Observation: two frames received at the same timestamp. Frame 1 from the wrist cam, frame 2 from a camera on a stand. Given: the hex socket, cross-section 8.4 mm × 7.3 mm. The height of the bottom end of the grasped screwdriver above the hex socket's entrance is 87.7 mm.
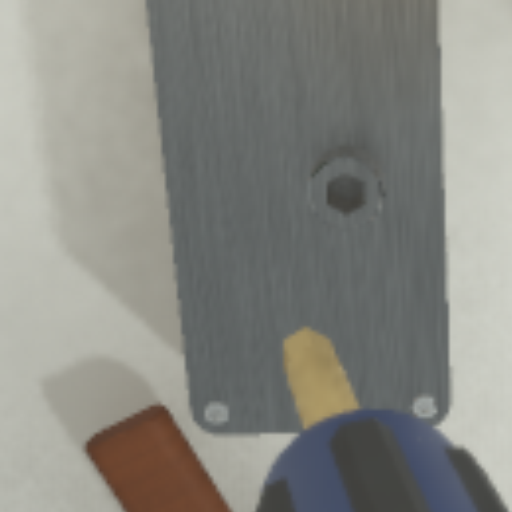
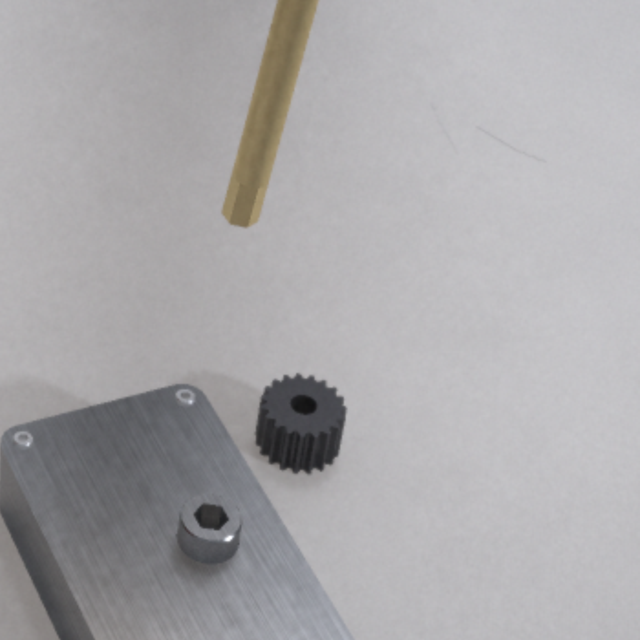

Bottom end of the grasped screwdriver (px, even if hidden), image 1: [306, 351]
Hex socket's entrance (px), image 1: [345, 193]
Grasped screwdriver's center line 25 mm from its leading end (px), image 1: [326, 405]
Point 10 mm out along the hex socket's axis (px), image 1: [343, 209]
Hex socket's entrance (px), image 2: [211, 516]
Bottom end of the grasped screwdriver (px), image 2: [239, 219]
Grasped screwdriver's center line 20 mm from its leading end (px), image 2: [261, 134]
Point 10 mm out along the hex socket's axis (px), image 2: [215, 487]
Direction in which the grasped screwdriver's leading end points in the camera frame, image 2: [-0.17, 0.87, 0.46]
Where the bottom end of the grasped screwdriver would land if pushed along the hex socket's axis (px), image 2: [199, 507]
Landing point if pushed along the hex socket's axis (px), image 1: [337, 177]

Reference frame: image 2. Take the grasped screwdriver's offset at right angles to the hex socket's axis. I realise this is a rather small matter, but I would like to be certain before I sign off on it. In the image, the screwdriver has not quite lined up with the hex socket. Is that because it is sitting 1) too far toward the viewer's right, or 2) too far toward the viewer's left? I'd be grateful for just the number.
2

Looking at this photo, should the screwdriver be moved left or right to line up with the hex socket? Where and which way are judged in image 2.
It should be moved right.

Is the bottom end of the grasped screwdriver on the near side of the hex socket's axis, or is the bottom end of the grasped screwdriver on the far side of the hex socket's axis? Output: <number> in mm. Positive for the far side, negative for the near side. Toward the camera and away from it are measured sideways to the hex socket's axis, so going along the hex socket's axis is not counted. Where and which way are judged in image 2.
2.1

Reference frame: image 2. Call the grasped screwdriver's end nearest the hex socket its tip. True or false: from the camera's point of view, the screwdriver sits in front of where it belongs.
False

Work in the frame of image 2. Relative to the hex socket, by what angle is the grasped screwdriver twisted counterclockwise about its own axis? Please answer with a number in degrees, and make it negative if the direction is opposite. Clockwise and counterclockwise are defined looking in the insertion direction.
-2

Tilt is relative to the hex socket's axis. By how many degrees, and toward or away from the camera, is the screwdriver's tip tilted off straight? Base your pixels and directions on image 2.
10 degrees, toward the camera.

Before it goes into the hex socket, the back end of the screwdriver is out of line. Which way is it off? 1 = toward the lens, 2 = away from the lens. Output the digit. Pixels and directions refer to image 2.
2

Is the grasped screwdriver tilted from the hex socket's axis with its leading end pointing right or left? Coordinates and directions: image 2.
Left

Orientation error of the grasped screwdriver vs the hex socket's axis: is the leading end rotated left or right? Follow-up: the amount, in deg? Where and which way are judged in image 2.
6 degrees left

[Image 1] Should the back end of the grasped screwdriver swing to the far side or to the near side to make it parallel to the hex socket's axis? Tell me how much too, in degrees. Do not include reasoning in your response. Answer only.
7 degrees to the far side

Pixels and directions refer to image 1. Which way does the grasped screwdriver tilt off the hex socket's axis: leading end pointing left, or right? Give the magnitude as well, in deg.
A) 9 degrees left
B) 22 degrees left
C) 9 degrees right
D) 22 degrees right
A

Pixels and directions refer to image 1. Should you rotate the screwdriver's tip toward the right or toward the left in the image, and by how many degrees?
Toward the right, 9°
